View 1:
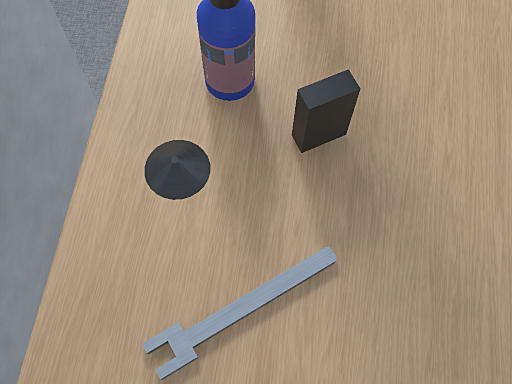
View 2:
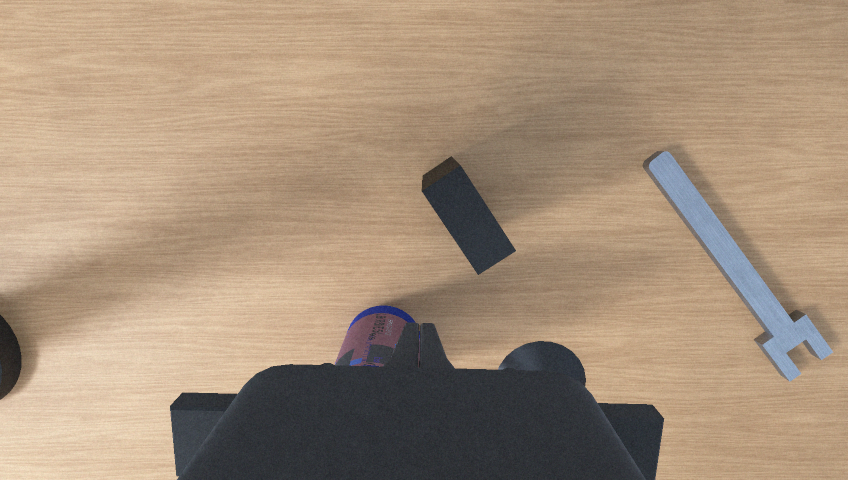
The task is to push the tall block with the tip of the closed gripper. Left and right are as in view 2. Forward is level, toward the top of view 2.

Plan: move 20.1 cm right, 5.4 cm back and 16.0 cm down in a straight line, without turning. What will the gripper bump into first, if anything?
Nothing
